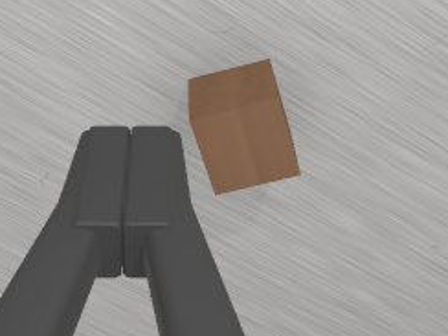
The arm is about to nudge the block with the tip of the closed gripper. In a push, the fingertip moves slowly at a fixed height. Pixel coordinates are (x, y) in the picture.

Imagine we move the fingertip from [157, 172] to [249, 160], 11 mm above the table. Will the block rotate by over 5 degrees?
Yes.
